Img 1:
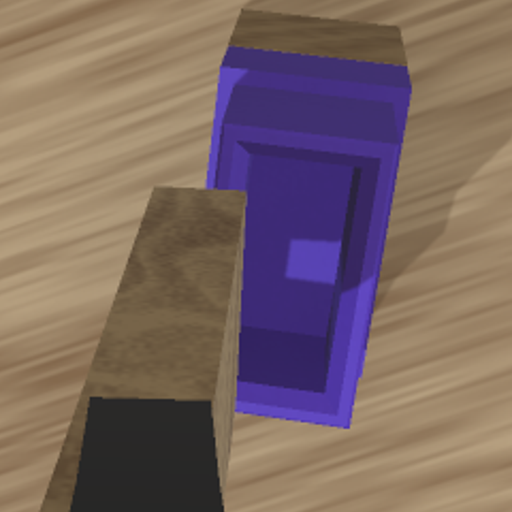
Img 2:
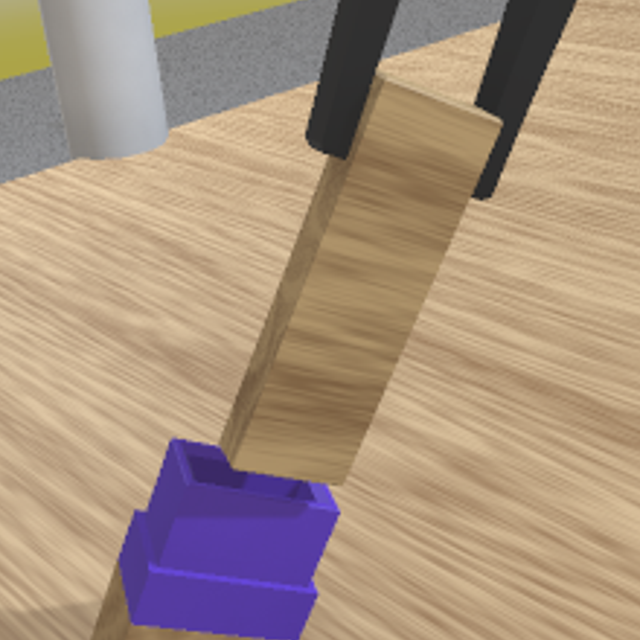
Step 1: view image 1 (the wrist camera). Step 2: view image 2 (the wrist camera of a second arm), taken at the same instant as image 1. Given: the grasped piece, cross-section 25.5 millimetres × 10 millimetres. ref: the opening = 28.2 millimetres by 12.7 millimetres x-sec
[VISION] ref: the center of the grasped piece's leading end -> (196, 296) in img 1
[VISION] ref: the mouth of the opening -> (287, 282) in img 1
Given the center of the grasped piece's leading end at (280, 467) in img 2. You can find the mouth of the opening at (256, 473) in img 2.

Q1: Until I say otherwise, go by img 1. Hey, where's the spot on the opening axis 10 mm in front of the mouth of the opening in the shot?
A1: (284, 313)
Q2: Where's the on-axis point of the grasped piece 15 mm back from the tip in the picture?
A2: (184, 350)
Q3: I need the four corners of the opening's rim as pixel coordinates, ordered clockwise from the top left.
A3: (248, 157), (362, 172), (324, 399), (218, 384)
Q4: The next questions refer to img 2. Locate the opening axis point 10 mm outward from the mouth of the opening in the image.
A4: (271, 434)
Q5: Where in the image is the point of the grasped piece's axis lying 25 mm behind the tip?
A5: (324, 360)
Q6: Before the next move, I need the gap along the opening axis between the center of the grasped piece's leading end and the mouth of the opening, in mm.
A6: 7.8
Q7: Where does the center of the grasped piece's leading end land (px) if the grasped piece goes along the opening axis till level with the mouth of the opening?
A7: (267, 498)
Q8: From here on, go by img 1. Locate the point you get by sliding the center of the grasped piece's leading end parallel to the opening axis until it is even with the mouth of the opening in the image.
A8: (202, 273)
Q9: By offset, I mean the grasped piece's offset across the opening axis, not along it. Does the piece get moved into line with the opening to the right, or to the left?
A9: right
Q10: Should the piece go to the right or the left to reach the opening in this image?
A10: The right
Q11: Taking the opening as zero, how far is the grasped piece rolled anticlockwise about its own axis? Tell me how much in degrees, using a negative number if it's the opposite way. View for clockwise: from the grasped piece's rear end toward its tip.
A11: 5
